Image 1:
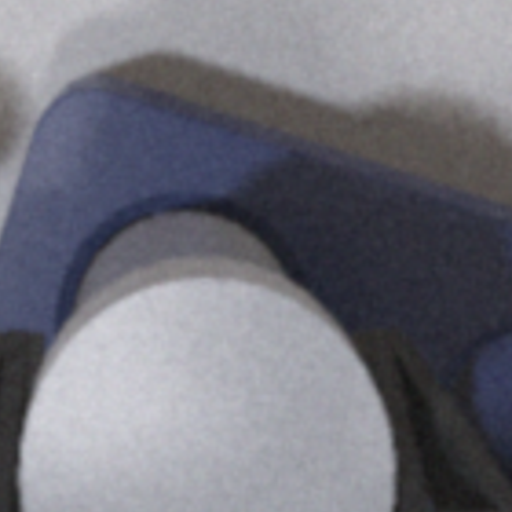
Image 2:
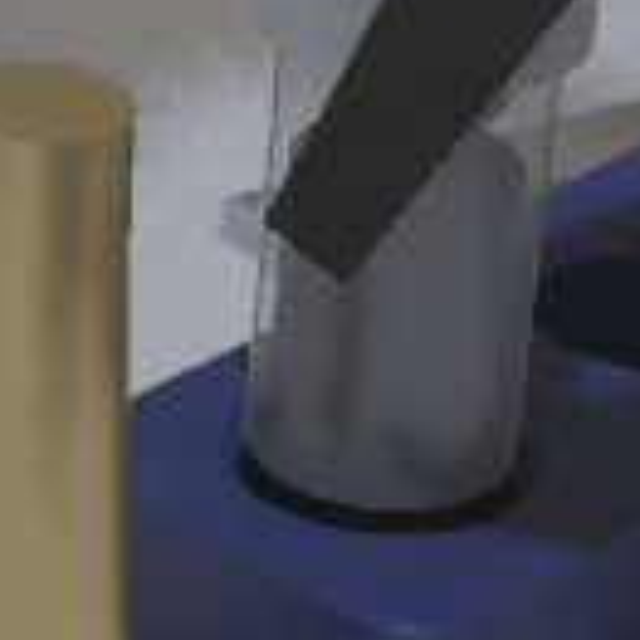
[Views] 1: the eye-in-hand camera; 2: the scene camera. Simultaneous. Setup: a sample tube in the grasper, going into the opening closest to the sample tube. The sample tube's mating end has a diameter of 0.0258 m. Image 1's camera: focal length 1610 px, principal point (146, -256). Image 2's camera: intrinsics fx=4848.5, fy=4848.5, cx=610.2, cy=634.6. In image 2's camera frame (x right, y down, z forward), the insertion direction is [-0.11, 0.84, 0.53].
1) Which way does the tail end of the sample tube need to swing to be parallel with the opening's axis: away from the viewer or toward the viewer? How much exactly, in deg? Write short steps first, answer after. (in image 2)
If it were straight, the sample tube would be seen about 60° from end-on
It's seen about 60° from end-on
Its tail end leans 60 - 60 = 0°
=> 0°

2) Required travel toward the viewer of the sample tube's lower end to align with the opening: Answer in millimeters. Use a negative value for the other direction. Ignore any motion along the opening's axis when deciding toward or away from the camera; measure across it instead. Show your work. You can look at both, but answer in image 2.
Image 2: tip at (378, 448), opening at (378, 451)
Image 1: tip at (185, 325), opening at (184, 325)
Let g be the gap along the axis, d the offset away from image 2's camera, and s the offset to the right in image 2
s ≈ 0.0 mm
In image 2 it looks 0.3 mm out along the axis: 0.87 g + 0.5 d = 0.3
In image 1 it looks 0.0 mm across the axis (right is positive): 0.98 d + 0.22 s = 0.0
Solving: g = 0.3 mm, d = 0.0 mm
=> 0.0

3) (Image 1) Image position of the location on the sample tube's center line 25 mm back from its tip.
(193, 381)

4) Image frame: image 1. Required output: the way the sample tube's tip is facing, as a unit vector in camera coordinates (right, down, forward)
[-0.01, 0.14, 0.99]

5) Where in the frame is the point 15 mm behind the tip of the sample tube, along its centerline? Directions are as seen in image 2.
(393, 308)

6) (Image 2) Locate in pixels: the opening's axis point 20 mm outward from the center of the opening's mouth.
(397, 263)

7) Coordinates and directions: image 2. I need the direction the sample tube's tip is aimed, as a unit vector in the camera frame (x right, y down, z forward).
[-0.12, 0.85, 0.52]

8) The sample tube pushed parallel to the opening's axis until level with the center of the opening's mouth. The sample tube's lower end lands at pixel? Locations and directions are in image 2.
(378, 450)

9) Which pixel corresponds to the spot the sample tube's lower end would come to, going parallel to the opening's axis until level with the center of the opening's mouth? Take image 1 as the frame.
(185, 325)
